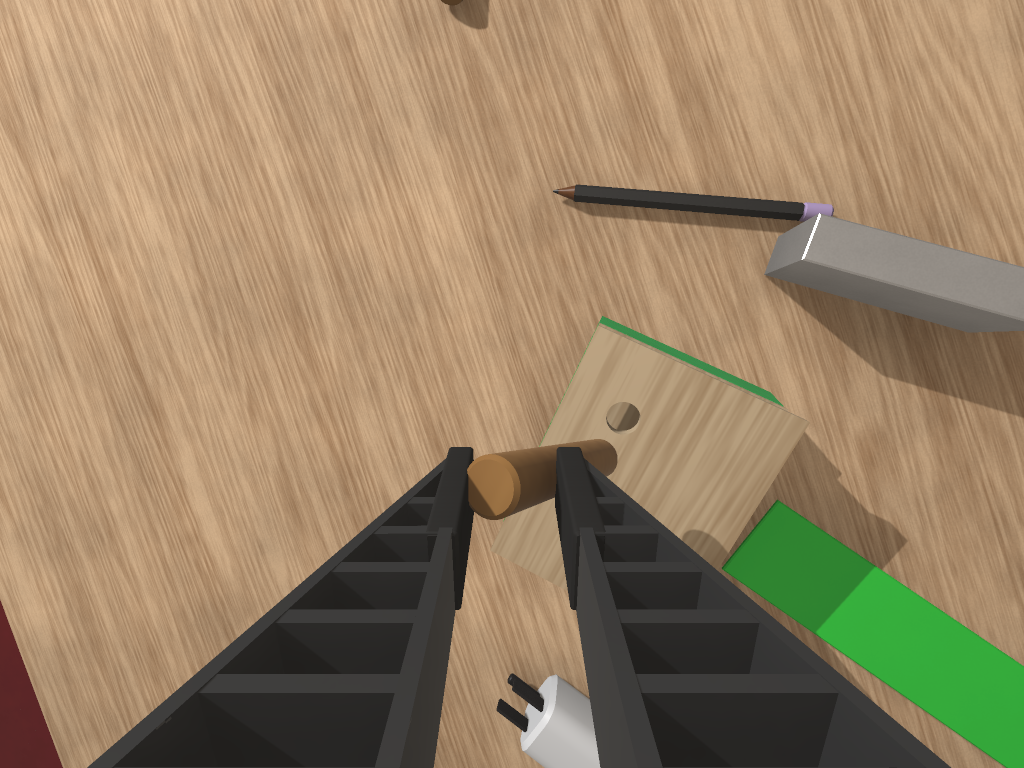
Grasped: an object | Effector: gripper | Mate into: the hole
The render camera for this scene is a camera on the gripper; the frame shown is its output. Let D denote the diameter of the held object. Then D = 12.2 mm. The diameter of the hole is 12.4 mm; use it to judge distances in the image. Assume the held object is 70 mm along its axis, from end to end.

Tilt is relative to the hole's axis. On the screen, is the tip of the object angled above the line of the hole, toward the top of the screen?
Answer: No
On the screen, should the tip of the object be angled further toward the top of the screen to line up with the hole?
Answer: Yes
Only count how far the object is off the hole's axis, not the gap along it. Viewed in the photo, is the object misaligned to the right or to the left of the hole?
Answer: Left
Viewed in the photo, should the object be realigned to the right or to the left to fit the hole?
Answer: Right
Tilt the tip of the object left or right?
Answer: Left
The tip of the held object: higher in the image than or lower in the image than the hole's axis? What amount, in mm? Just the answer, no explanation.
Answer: lower, 6.3 mm
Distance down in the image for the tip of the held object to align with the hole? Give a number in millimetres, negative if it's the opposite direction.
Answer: -6.3
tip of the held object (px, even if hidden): (599, 458)
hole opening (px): (623, 418)
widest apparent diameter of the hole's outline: 34 px
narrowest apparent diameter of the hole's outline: 32 px
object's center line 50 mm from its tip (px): (534, 475)
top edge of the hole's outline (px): (623, 401)
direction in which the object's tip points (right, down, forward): [0.45, 0.06, 0.89]
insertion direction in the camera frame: [0.19, -0.17, 0.97]
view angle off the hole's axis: 14°
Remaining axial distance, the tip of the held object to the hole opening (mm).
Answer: Unclear when looking along the axis: roughly 18 to 37 mm. A side view would help.
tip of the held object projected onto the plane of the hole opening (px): (600, 433)
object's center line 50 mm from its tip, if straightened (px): (595, 531)
